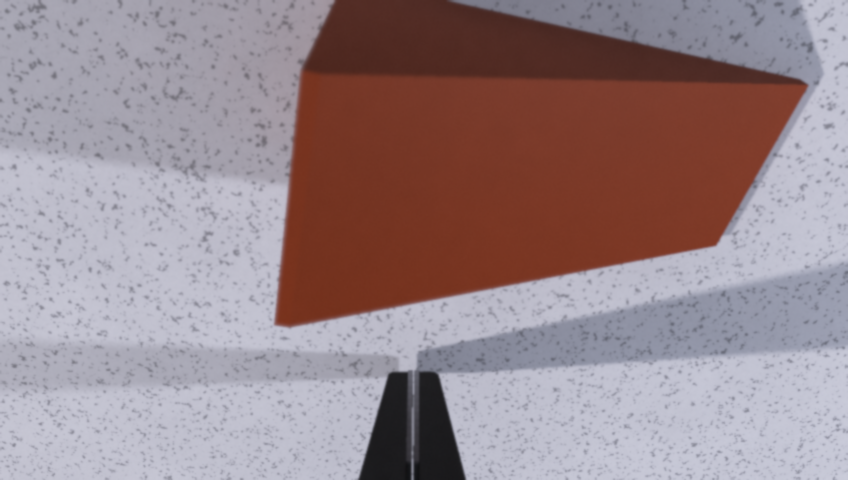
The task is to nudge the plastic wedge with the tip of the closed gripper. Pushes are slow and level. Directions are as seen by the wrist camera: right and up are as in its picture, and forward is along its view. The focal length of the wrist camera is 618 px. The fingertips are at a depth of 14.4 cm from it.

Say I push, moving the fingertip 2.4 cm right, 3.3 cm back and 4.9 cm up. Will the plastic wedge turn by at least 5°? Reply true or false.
true

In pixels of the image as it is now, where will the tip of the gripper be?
[542, 148]

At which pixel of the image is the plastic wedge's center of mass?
[498, 148]

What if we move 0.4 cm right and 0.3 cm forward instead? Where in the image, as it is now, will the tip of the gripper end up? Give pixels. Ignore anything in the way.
[431, 377]

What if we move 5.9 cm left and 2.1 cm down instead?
[158, 469]
